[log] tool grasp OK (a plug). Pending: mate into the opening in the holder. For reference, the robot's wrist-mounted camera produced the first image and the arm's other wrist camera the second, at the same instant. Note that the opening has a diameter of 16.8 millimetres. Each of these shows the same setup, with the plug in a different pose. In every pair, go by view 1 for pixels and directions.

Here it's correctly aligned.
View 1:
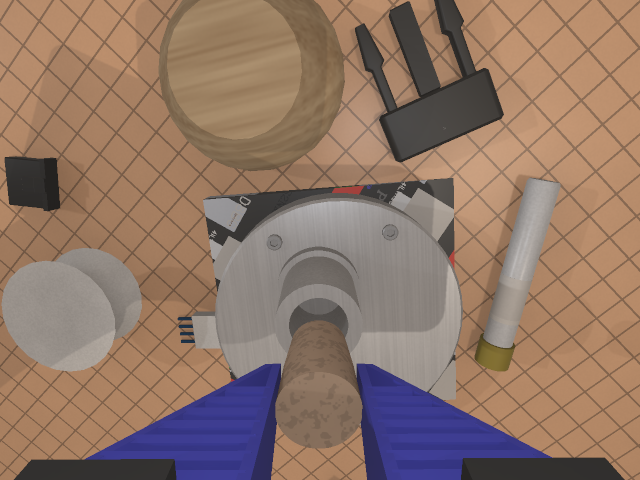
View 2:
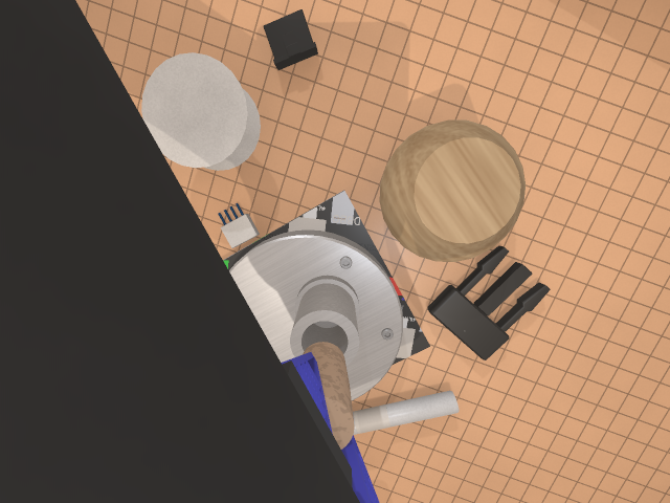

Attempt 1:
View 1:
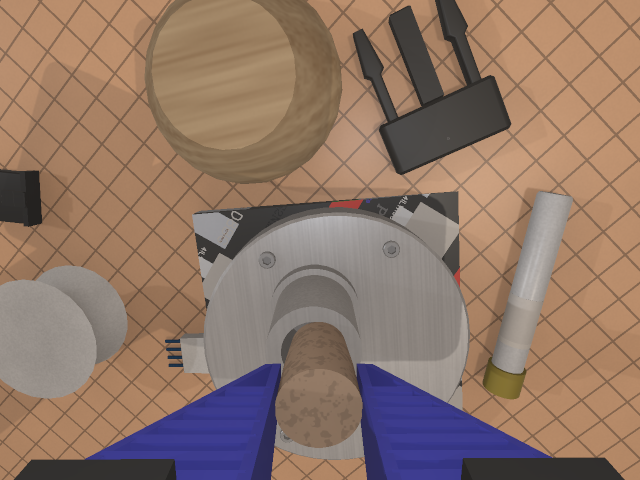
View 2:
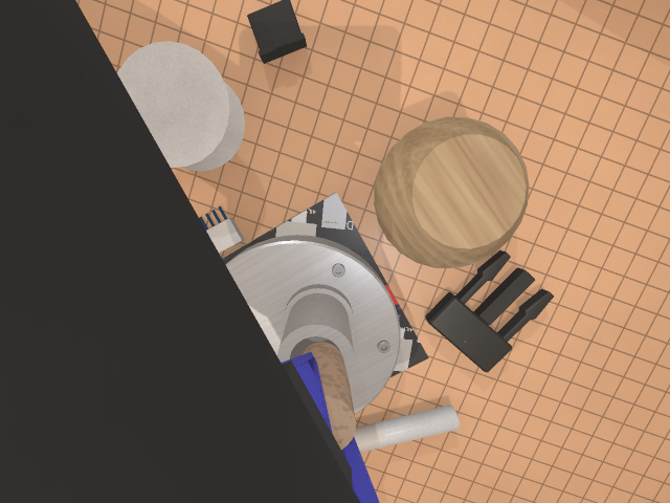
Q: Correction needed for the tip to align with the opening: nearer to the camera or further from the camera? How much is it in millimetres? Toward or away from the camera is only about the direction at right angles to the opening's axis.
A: 1.5 mm further
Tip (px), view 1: (318, 347)
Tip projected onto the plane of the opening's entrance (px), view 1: (318, 347)

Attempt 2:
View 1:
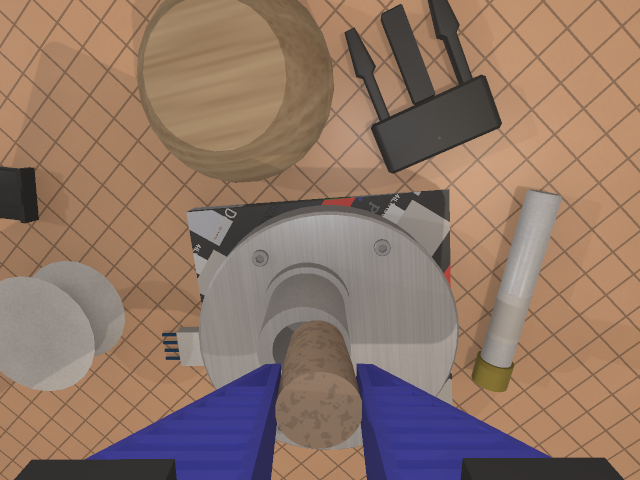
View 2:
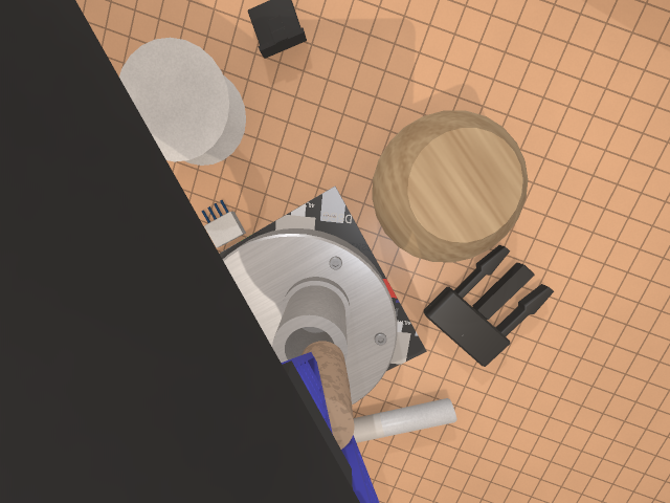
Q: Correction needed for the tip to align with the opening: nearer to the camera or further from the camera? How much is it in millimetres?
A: 3.3 mm further
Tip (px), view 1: (317, 345)
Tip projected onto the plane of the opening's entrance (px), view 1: (317, 339)
